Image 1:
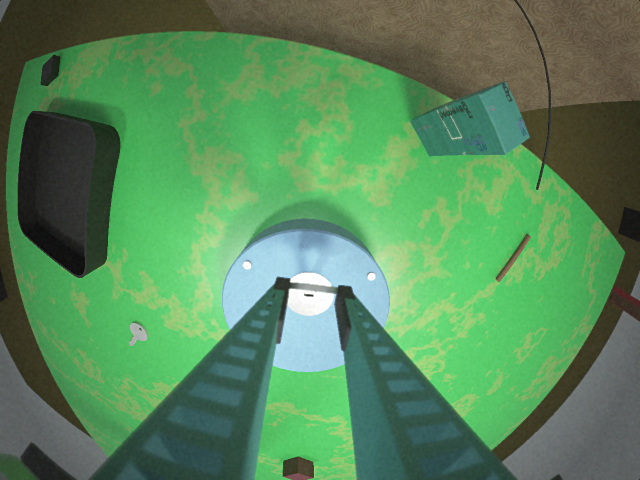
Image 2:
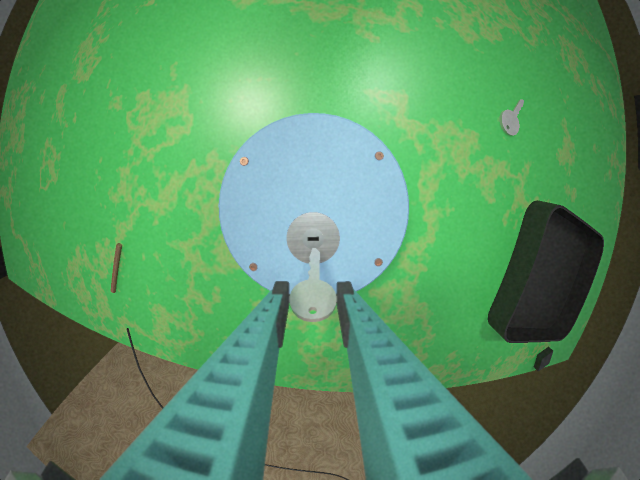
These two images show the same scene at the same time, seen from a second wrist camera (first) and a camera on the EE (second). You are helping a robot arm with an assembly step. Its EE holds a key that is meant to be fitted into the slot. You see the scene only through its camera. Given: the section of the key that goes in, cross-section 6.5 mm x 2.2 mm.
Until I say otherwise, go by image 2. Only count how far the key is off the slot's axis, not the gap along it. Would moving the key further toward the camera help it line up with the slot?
Yes
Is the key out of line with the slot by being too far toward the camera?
No
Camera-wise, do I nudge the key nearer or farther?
nearer
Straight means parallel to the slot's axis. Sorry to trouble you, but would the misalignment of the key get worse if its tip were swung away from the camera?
No
